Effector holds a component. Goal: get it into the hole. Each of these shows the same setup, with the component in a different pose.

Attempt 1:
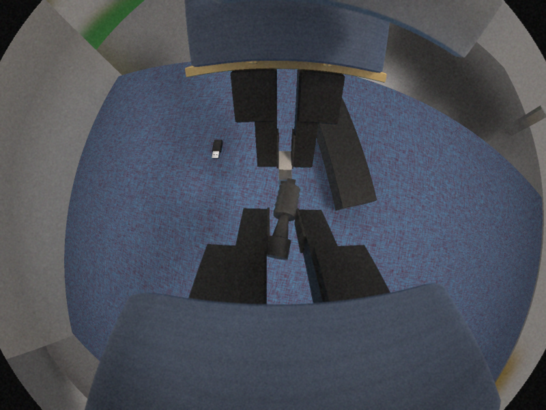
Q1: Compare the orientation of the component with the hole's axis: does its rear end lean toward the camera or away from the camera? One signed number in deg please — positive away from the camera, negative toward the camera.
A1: -15.5

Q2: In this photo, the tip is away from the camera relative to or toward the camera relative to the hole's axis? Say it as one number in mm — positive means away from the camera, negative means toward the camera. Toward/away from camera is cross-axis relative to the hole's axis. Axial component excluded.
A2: -6
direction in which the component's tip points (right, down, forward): [0.20, -0.82, 0.54]

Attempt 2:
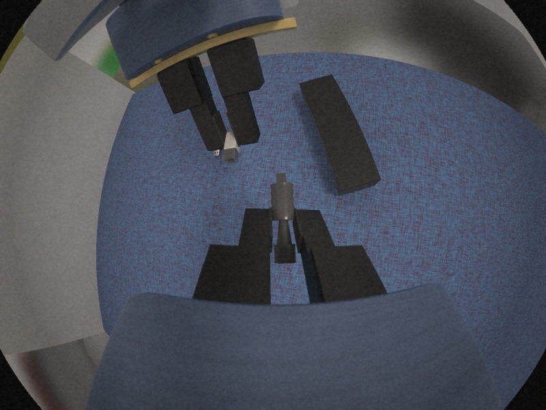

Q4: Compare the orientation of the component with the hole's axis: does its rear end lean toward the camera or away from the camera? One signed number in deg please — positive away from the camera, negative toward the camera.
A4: 9.2

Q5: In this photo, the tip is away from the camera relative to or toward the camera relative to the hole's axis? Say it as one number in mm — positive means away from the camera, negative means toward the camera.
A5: -11
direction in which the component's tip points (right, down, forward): [-0.04, -0.99, 0.16]
